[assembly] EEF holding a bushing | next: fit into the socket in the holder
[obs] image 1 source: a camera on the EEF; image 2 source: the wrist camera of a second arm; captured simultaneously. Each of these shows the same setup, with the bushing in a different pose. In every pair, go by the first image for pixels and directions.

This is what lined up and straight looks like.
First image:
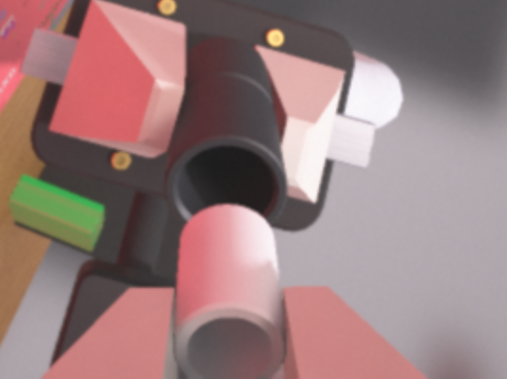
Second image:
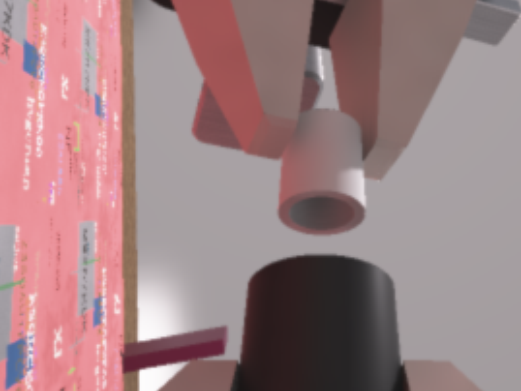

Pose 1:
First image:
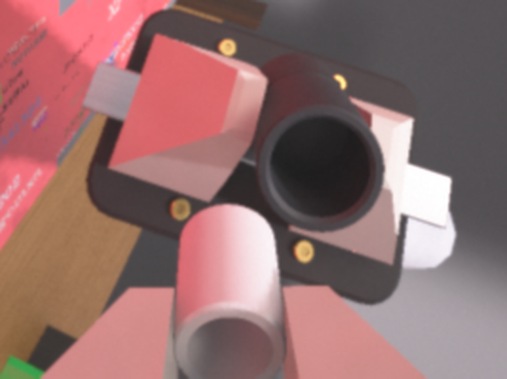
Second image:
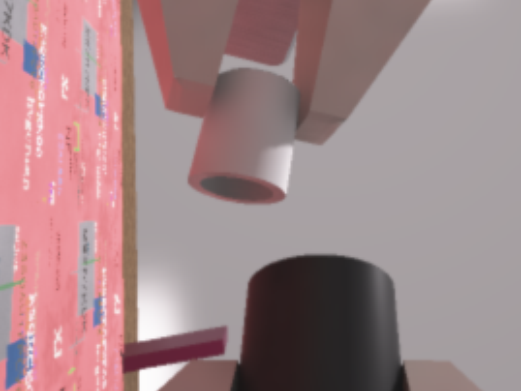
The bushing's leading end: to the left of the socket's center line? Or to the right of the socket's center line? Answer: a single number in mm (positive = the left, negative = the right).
16.7
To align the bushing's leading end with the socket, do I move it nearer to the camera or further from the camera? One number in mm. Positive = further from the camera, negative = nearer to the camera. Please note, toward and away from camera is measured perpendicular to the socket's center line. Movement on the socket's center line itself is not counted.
-5.6
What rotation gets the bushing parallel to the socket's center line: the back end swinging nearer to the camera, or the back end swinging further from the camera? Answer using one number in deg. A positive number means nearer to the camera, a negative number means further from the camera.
14.8
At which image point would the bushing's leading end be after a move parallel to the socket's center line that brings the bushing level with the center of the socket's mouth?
(227, 215)
